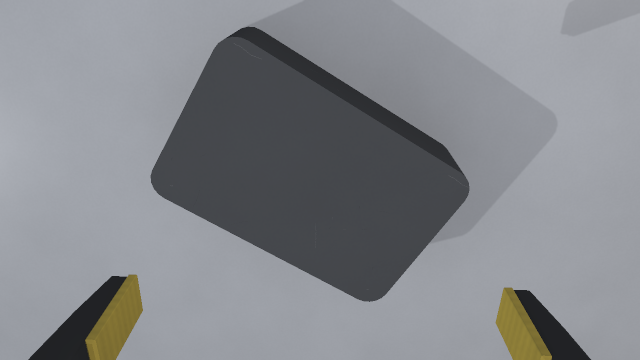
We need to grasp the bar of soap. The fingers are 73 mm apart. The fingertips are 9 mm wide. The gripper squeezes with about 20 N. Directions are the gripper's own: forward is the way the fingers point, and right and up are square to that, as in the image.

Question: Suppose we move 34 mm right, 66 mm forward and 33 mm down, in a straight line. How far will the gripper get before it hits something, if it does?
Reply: About 74 mm

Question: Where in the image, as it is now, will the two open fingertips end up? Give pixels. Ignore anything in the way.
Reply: [313, 254] and [513, 261]

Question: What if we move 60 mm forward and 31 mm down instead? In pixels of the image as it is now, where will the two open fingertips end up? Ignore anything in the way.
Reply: [216, 256] and [424, 263]
